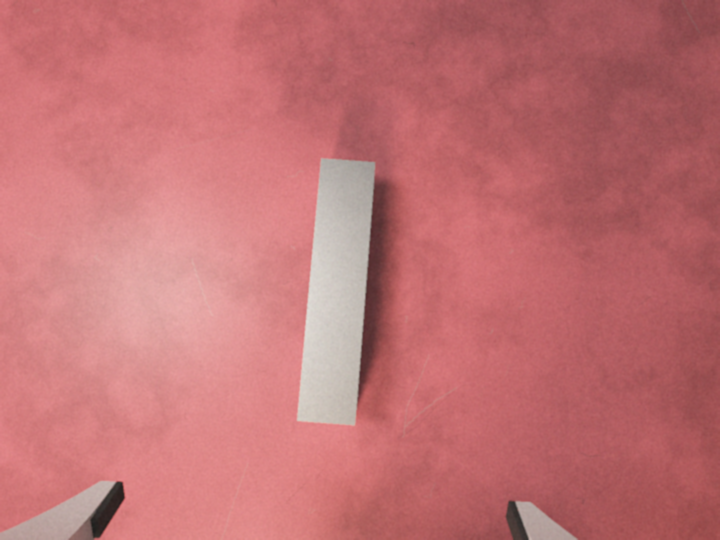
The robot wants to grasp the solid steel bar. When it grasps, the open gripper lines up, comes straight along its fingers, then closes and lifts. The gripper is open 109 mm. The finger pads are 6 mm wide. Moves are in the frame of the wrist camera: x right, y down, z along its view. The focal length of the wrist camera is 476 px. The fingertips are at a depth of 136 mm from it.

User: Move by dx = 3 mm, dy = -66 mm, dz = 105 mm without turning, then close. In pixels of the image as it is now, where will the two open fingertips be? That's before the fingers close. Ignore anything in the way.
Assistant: (234, 263) and (449, 274)

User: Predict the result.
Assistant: It's held firmly, and lifts cleanly.
